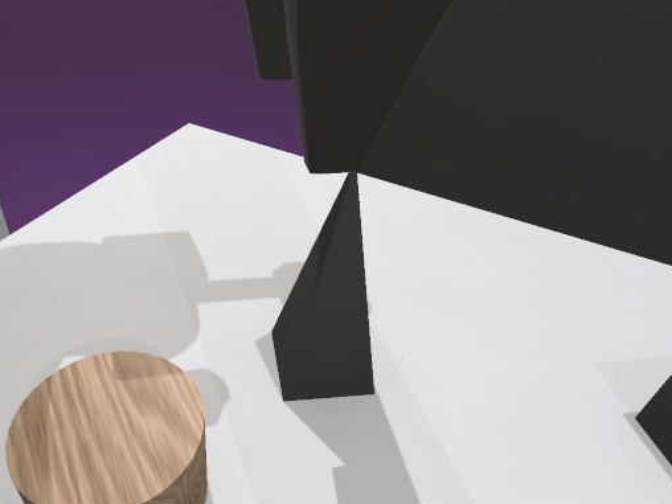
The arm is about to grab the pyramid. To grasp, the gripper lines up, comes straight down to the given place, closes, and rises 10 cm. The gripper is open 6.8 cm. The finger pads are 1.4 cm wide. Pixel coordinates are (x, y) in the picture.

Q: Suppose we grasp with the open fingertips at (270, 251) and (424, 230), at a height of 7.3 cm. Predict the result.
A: It's held firmly, and lifts cleanly.
